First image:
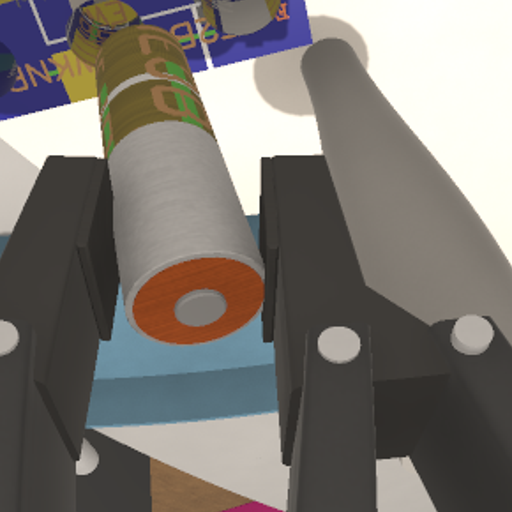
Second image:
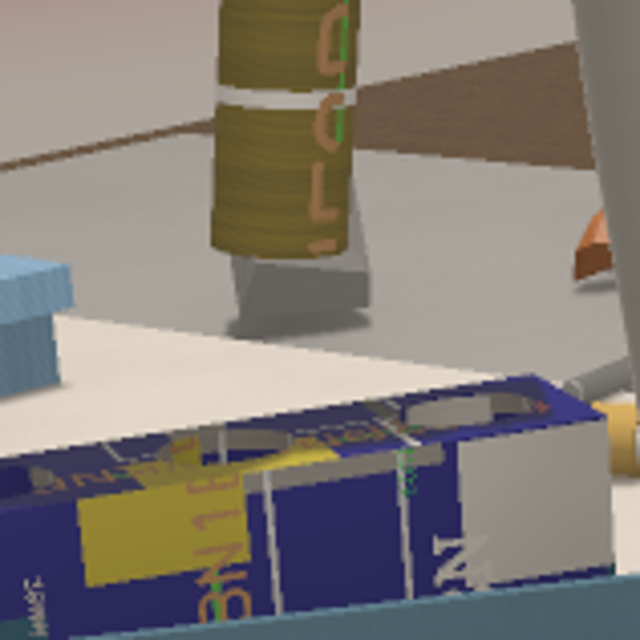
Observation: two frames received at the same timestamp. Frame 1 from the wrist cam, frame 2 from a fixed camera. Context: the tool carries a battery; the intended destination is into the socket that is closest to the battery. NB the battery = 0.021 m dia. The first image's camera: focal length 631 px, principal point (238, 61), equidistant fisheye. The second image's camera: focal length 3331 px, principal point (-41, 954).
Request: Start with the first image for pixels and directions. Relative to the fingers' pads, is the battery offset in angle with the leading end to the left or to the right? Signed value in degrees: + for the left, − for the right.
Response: 13
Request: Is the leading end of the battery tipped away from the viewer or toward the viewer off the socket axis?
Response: away
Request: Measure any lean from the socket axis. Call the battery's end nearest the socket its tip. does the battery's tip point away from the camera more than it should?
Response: yes
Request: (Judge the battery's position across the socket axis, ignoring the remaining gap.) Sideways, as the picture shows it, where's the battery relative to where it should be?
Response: Too far right
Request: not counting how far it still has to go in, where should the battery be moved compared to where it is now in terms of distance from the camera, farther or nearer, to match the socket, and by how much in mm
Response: farther, 7.8 mm
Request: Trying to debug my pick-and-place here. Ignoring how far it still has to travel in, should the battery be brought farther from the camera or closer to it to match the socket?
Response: Farther
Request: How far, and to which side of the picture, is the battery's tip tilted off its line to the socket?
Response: 7° to the left
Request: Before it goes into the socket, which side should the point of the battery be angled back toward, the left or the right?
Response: It should be angled back toward the right.
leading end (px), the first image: (140, 65)
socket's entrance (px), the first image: (105, 34)
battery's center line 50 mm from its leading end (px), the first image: (175, 211)
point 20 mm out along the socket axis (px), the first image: (99, 71)
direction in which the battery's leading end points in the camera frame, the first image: [-0.24, -0.47, 0.85]
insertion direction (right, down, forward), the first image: [-0.11, -0.49, 0.86]
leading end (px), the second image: (278, 249)
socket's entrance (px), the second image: (225, 446)
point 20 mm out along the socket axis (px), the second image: (213, 318)
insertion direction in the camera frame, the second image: [0.12, 0.92, 0.36]
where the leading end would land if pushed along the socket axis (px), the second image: (294, 430)
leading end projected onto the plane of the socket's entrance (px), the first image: (143, 12)
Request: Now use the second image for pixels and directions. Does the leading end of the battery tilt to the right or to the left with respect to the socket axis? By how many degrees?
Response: left, 8°
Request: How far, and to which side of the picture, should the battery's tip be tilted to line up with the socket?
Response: 8° to the right
